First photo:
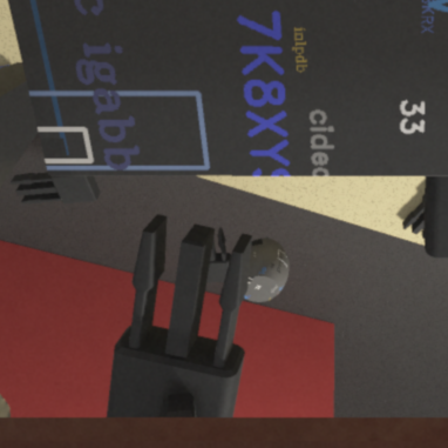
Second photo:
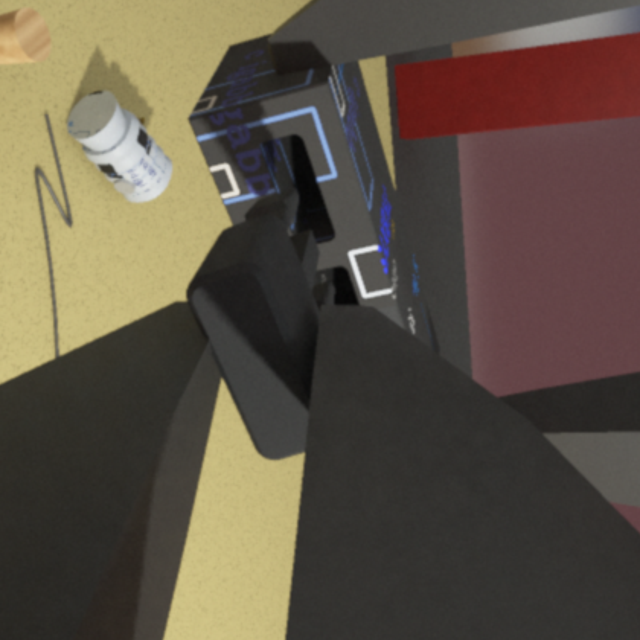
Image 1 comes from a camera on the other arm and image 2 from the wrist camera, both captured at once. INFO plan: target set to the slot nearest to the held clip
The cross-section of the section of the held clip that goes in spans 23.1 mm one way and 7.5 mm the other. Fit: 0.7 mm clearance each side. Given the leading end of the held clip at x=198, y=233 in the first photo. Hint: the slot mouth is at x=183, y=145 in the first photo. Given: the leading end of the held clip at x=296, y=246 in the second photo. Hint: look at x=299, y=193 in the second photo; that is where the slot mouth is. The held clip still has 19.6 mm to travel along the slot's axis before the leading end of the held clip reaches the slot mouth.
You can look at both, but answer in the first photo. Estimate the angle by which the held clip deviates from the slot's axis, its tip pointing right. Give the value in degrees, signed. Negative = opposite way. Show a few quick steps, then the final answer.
Tip at x=198, y=233
30 mm back along its center line: x=180, y=352
If it were straight, that would be at x=213, y=345
The difference has a component of 33.8 px left
At about 4.78 px/mm, that's 33.8 / 4.78 = 7.1 mm
Its back end leans asin(7.1 / 30) = 14° that way, so its tip points right
Answer: +14
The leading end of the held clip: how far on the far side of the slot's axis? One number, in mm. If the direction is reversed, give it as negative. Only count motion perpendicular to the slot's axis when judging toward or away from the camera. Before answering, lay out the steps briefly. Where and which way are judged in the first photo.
The first photo: tip at x=198, y=233, slot at x=183, y=145
The second photo: tip at x=296, y=246, slot at x=299, y=193
Let g be the gap along the axis, d the offset away from the first photo's camera, and s the offset to the right in the first photo
s ≈ 0.7 mm
In the first photo it looks 18.4 mm out along the axis: 0.9 g - 0.43 d = 18.4
In the second photo it looks 1.8 mm across the axis (right is positive): -0.98 d + 0.19 s = 1.8
Solving: g = 19.6 mm, d = -1.7 mm
Answer: -1.7
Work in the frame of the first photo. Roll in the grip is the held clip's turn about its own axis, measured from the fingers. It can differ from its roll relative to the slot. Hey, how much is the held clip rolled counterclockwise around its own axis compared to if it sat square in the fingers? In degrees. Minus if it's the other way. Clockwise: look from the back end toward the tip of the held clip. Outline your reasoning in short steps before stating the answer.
Across its tip, its midline runs from x=149, y=222 to x=247, y=244
Square in the fingers, that would run from x=145, y=231 to x=249, y=234
So it's rolled about 21° counterclockwise
Answer: +21
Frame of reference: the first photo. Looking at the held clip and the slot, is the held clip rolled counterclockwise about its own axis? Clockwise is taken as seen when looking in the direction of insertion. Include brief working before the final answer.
Across its tip, its midline runs from x=149, y=222 to x=247, y=244
Matched to the slot, that would run from x=148, y=223 to x=248, y=242
So it's rolled about 4° counterclockwise
Answer: Yes
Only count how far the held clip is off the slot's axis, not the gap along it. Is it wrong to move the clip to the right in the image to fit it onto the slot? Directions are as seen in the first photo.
Yes
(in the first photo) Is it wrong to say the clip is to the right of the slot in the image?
No
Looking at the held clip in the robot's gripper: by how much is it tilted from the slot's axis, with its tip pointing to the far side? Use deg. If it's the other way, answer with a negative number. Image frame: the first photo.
+1
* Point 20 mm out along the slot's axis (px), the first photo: x=195, y=230
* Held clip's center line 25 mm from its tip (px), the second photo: x=282, y=294
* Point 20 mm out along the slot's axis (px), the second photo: x=286, y=243
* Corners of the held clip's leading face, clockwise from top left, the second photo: x=255, y=200, x=295, y=186, x=335, y=290, x=297, y=302
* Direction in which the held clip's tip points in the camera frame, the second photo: [0.03, -0.40, 0.92]
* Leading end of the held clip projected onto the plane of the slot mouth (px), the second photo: x=307, y=196
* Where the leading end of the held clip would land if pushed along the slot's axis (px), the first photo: x=187, y=148
